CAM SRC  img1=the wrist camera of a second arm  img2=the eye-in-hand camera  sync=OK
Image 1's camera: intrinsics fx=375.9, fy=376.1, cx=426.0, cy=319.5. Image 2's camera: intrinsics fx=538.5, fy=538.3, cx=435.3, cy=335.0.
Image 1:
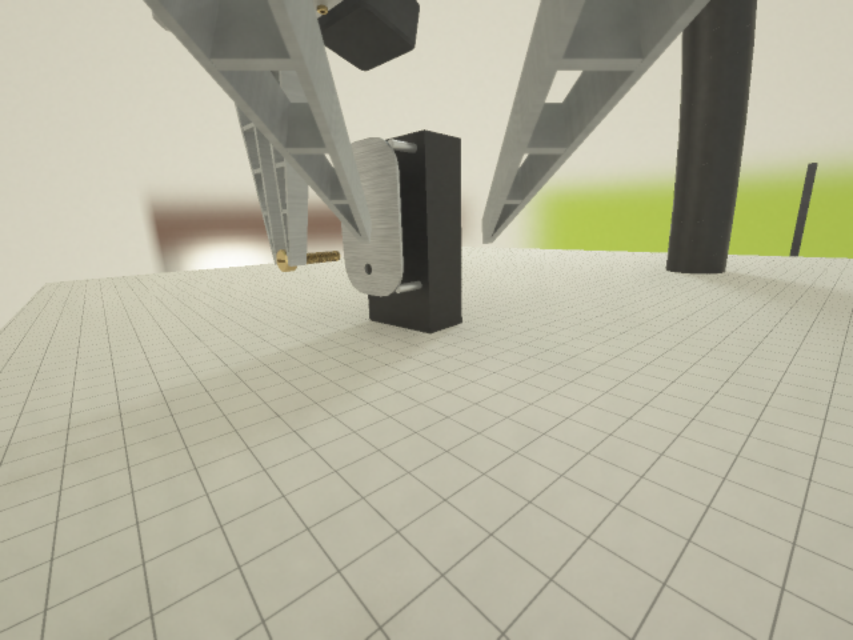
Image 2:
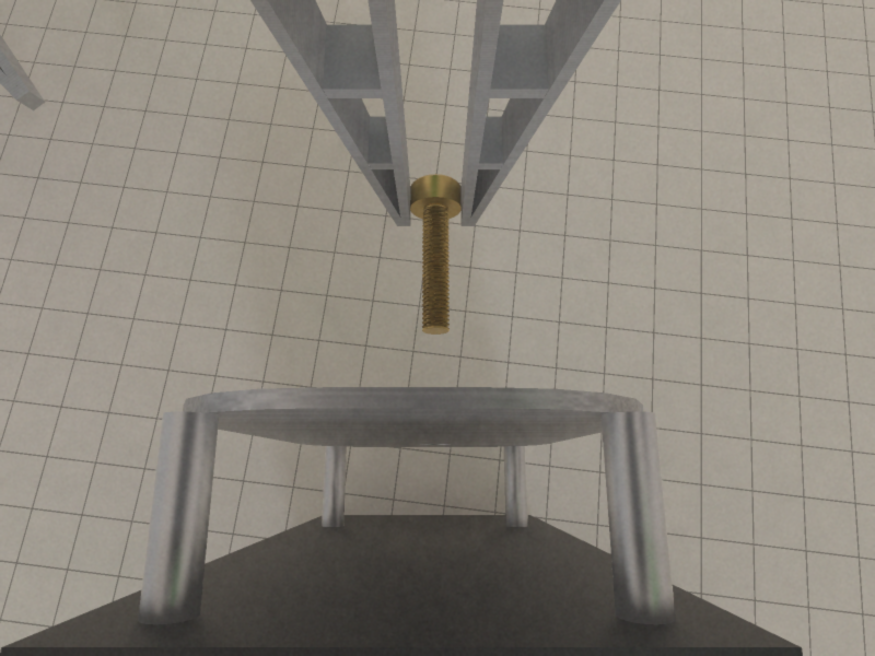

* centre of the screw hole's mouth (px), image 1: (368, 269)
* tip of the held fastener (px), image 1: (337, 255)
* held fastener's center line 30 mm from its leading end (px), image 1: (288, 260)
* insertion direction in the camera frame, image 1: [0.67, -0.20, 0.71]
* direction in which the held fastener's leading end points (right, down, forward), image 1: [0.67, -0.20, 0.71]
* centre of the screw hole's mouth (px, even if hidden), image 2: (435, 436)
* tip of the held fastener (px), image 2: (435, 331)
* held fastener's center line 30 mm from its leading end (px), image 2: (435, 201)
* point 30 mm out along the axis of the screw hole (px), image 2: (435, 305)
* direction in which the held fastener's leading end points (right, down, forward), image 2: [0.00, 0.97, -0.24]
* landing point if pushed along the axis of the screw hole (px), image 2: (435, 433)
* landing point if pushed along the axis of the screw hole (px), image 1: (367, 253)

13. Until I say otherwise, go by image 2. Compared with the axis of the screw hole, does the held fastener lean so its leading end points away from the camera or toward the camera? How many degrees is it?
0°

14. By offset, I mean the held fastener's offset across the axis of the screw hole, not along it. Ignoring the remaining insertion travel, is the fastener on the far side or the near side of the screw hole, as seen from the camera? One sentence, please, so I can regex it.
It is on the near side.

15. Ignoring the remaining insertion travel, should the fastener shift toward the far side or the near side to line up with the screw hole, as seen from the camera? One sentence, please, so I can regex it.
It should shift toward the far side.

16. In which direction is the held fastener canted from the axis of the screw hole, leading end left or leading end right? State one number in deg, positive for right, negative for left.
0

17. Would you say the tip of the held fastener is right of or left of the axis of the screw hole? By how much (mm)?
right, 0.1 mm
